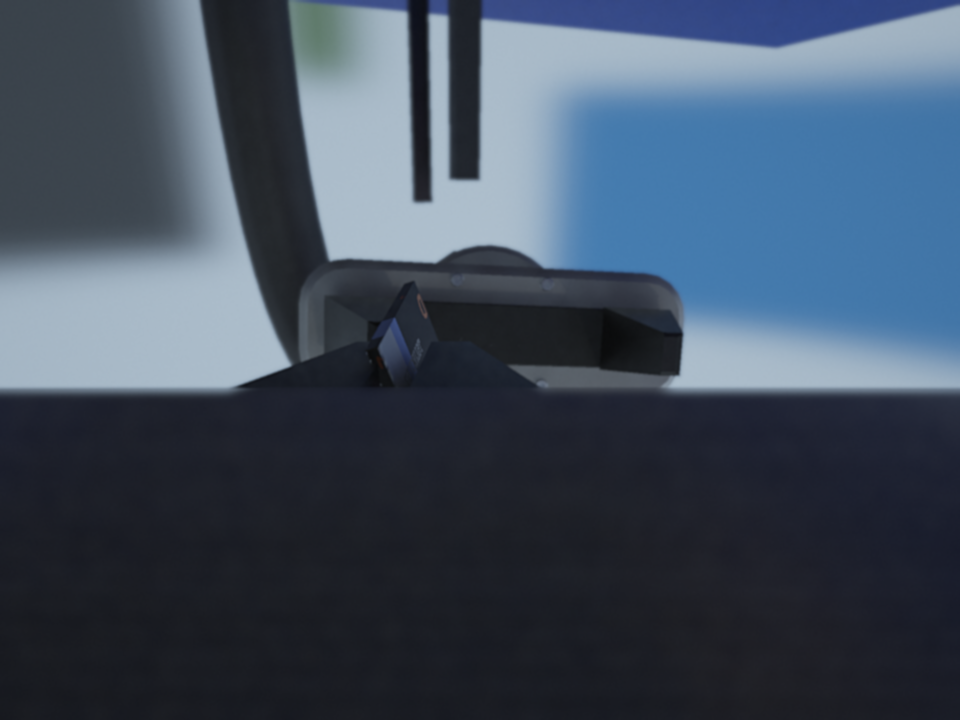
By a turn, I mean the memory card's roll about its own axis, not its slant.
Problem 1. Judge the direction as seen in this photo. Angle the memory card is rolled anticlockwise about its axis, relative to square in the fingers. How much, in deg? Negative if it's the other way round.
18

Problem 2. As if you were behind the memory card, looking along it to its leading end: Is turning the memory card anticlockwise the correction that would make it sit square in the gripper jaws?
no

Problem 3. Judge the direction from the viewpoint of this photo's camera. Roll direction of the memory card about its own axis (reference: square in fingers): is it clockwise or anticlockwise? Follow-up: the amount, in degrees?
anticlockwise, 18°

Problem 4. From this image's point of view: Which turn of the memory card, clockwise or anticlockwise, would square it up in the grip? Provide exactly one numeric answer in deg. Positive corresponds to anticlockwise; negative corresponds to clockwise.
-18
